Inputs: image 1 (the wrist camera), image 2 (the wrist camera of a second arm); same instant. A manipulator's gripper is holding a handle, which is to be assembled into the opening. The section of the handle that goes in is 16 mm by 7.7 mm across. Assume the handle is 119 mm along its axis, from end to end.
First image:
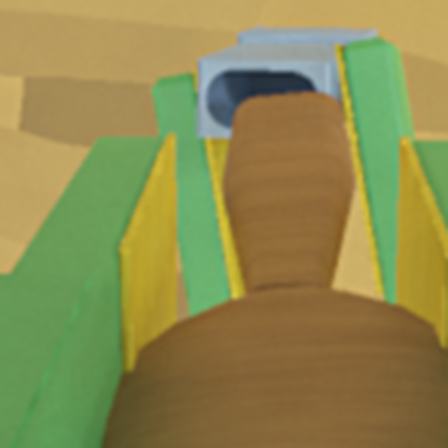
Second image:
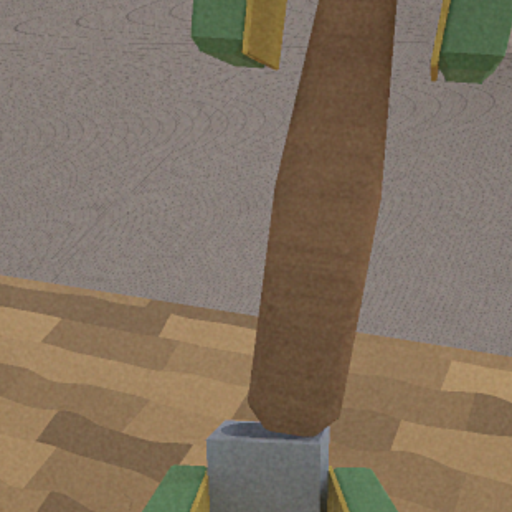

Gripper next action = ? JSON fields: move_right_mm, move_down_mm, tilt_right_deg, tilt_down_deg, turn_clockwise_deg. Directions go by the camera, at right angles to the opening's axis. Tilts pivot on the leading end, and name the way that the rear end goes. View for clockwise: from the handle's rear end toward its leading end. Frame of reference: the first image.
{"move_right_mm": -4.2, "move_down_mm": -1.9, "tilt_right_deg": -9, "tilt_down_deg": -4, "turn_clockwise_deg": 6}
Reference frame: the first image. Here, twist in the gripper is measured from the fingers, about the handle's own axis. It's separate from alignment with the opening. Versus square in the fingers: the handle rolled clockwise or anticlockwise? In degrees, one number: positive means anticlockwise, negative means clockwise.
6
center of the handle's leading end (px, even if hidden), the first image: [288, 114]
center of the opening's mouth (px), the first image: [261, 100]
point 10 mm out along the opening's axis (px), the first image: [248, 108]
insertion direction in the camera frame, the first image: [0.26, -0.13, 0.96]
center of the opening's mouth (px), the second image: [268, 430]
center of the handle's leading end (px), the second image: [290, 429]
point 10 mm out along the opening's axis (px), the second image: [267, 375]
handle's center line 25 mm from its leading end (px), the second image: [312, 285]
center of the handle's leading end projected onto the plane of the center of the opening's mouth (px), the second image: [290, 434]
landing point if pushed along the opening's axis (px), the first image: [289, 113]
